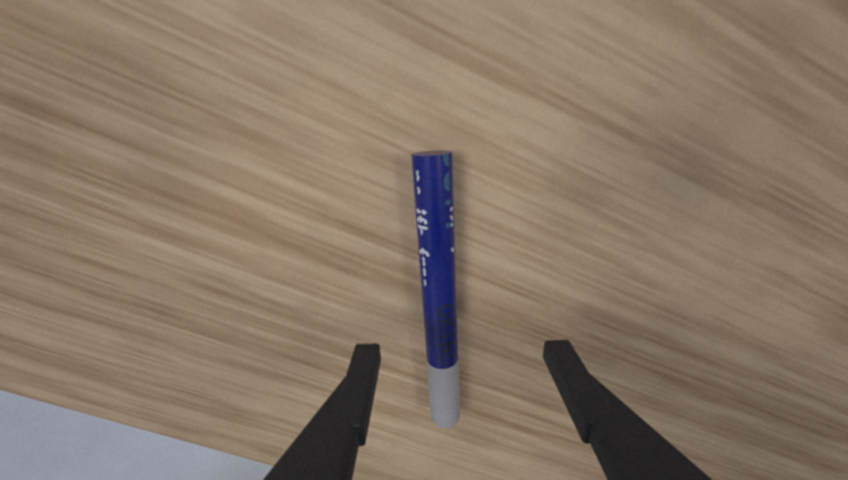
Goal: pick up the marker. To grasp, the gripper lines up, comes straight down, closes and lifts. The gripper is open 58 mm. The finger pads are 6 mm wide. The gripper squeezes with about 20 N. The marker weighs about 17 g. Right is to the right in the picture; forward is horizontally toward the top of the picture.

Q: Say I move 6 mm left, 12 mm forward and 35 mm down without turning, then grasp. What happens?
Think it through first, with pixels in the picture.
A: Open fingertips: (376, 275) and (506, 272)
Their height above the table: 8 mm
Way in: clear.
The fingers overlap it by 8 mm from their tips.
Width at the pads: 15 mm
Once gripped, the pads press on it about 5° from head-on.
Weight: about 17 g
Center of mass: (439, 307), 18 mm horizontally from the middle of where it's gripped
The pads can hold that.
Answer: It's held firmly, and lifts cleanly.
